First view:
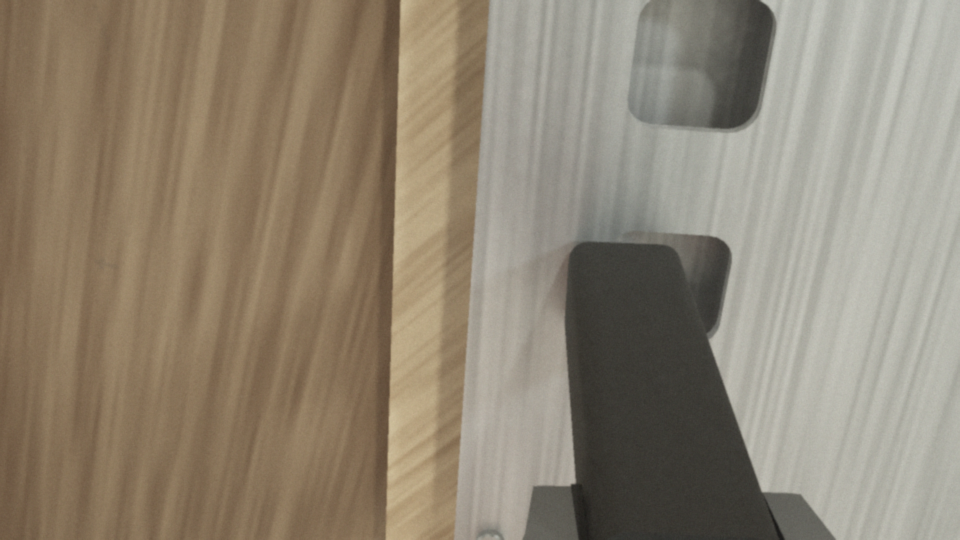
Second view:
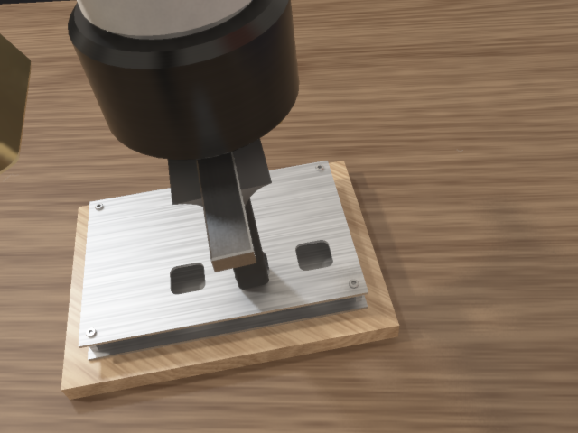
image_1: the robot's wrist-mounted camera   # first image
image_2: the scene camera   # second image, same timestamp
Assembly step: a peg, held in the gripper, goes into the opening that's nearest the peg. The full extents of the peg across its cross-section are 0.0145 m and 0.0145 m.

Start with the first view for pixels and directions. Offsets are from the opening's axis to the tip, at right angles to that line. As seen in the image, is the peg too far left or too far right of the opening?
Too far left
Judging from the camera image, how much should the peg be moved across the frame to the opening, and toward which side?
5.6 mm toward the right
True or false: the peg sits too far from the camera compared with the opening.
False
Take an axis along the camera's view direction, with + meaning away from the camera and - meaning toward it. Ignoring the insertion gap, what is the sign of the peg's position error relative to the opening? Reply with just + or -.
-
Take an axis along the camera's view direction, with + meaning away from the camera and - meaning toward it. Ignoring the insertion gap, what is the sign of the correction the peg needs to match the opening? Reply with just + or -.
+
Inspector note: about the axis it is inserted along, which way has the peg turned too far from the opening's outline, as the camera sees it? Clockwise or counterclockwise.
counterclockwise
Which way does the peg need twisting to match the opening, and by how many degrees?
Clockwise, 2°
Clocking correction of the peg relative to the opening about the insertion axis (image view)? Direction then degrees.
CW 2 deg
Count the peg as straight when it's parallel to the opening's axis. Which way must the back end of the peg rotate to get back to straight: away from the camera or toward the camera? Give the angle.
Away from the camera, 2°
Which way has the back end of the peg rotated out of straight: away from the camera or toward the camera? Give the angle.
Toward the camera, 2°
